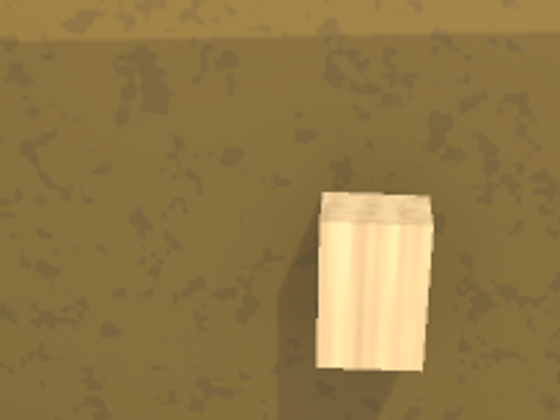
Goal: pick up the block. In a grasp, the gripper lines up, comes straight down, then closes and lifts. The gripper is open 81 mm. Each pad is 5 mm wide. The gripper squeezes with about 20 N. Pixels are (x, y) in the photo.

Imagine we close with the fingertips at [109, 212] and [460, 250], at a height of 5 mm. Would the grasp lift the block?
Yes.
